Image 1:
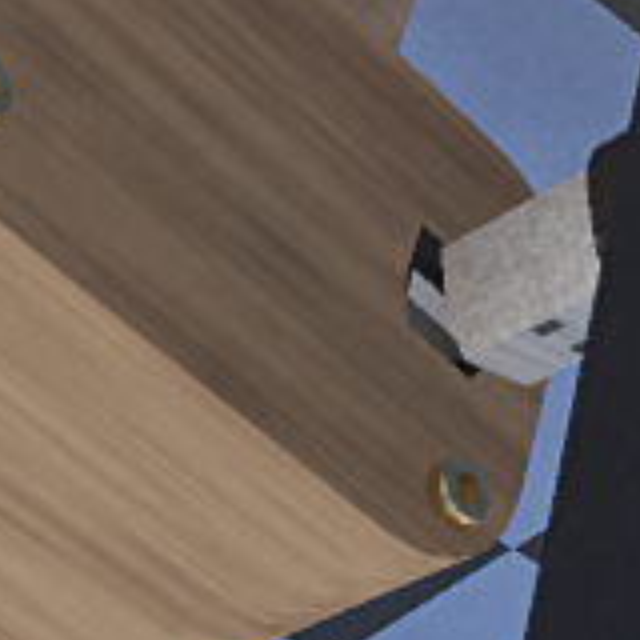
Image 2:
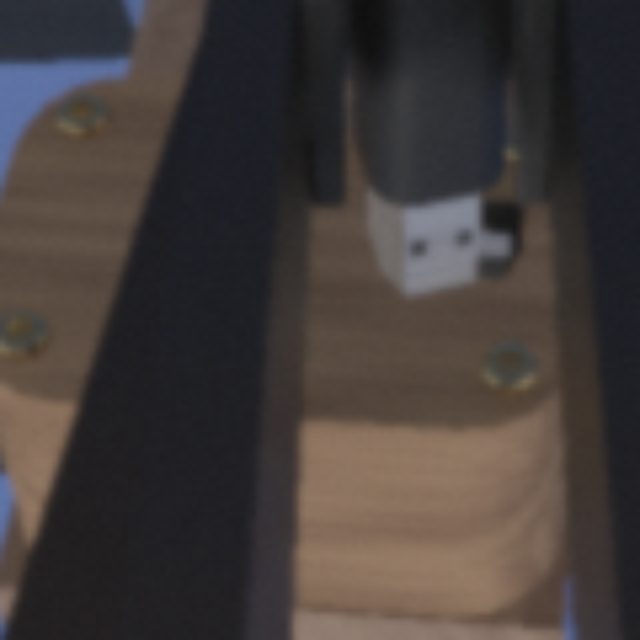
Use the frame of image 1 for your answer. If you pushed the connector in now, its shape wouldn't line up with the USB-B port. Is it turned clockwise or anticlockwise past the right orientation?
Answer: It's turned anticlockwise past it.
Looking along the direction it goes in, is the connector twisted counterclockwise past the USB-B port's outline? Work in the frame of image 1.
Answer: Yes.
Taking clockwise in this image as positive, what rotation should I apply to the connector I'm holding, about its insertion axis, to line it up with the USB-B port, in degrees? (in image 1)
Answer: +20°
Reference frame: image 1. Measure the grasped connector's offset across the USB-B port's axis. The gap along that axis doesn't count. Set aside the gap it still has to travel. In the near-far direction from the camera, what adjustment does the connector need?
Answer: Move it farther from the camera.
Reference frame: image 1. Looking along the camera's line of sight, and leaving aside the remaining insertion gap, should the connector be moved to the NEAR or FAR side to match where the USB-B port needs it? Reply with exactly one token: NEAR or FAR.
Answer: FAR
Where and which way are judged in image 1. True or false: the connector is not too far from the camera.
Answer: True
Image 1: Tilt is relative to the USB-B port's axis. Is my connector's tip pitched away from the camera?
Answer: No.
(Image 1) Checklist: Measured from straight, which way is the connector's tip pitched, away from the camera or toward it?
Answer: The tip is pitched 3° toward the camera.
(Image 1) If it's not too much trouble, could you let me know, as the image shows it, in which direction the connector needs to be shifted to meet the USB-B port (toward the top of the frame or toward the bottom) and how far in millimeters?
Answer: Toward the top of the frame, 1.8 mm
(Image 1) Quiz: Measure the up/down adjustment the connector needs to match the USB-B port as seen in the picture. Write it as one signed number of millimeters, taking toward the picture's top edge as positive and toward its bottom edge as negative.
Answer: +1.8 mm
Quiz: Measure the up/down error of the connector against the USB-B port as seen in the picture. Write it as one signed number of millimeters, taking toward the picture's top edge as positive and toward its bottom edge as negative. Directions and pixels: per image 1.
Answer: -1.8 mm
